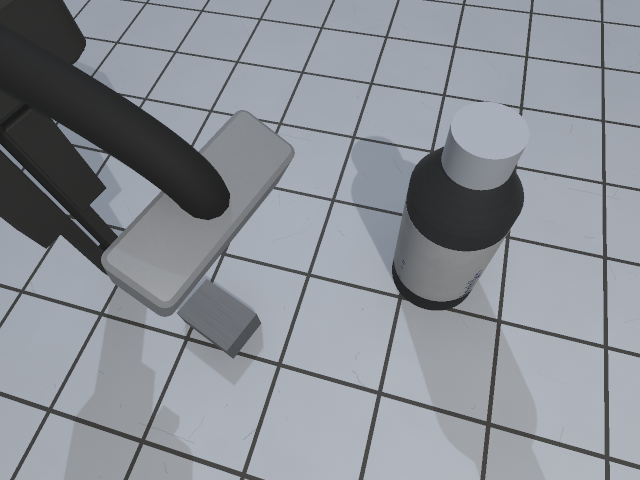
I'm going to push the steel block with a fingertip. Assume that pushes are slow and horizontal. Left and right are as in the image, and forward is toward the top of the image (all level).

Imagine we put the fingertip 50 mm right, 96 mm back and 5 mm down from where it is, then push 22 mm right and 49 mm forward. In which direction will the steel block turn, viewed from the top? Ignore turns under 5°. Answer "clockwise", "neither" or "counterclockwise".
counterclockwise

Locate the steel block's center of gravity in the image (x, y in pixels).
[219, 318]
